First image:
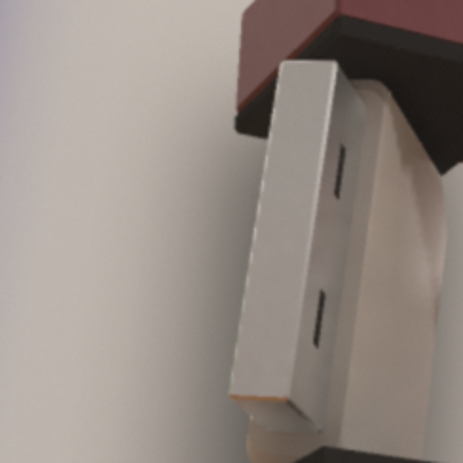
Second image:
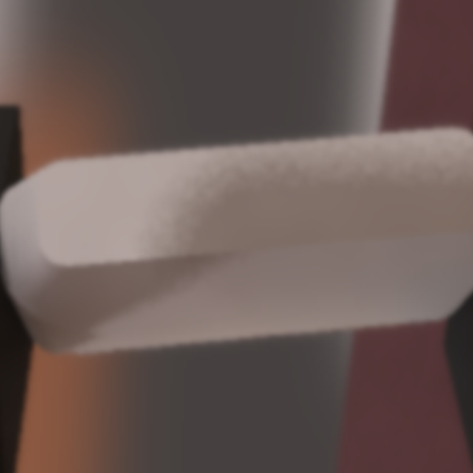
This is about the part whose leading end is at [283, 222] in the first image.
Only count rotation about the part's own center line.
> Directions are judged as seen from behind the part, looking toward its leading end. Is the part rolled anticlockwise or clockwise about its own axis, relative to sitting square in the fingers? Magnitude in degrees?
6 degrees anticlockwise
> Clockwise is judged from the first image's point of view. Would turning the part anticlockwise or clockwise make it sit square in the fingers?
Anticlockwise
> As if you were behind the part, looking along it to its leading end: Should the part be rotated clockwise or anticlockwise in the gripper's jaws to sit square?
Clockwise
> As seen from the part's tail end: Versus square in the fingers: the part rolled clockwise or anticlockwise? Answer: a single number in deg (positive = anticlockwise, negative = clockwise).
6
